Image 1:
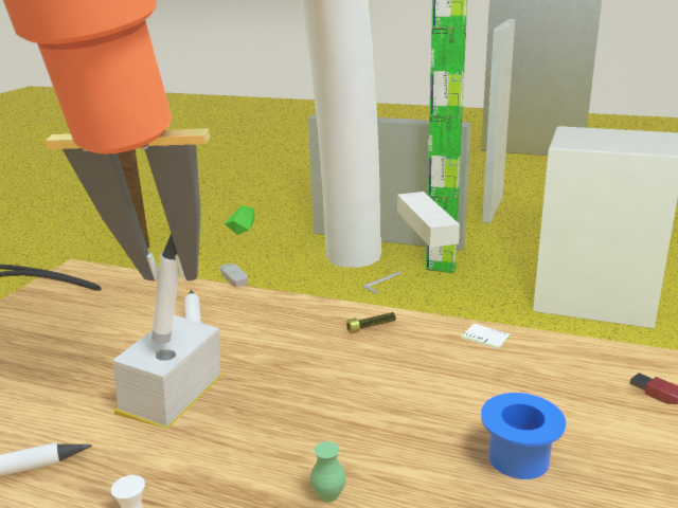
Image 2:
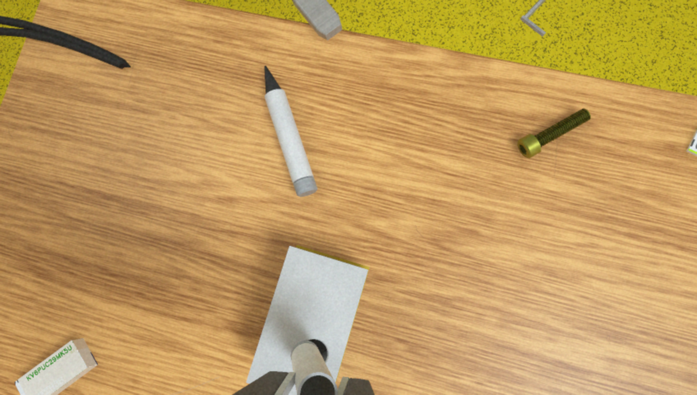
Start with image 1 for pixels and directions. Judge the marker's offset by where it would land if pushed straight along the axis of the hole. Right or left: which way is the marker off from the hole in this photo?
It's off to the left.
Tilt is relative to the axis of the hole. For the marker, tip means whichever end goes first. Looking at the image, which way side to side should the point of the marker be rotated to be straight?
Right
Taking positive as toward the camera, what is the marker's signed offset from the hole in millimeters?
-2.6 mm
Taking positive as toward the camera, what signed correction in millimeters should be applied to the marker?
+2.6 mm
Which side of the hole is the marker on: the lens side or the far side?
the far side
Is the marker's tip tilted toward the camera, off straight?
No.
